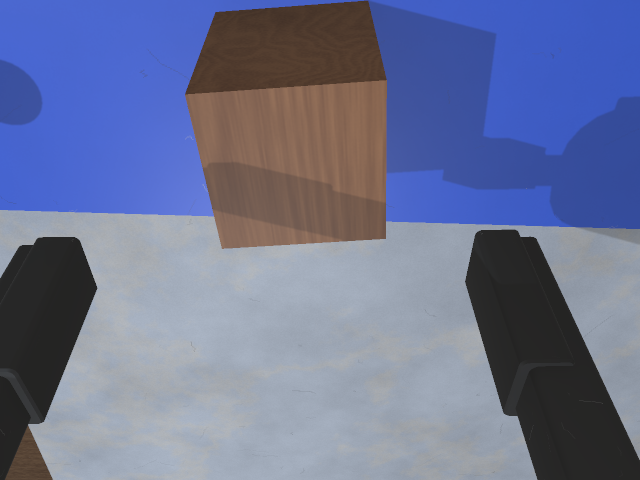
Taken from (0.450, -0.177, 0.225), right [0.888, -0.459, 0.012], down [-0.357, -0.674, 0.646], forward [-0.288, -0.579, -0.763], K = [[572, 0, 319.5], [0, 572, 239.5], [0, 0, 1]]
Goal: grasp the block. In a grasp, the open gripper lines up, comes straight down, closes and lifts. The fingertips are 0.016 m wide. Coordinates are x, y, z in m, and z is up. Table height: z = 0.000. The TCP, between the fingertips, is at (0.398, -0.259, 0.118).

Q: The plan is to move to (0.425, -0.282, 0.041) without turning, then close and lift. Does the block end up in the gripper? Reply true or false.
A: false

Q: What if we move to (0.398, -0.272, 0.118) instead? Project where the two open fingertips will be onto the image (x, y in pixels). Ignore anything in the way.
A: (122, 294) and (484, 288)

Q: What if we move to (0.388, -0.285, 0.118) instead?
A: (125, 335) and (463, 329)

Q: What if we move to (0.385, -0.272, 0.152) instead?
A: (37, 422) and (461, 414)
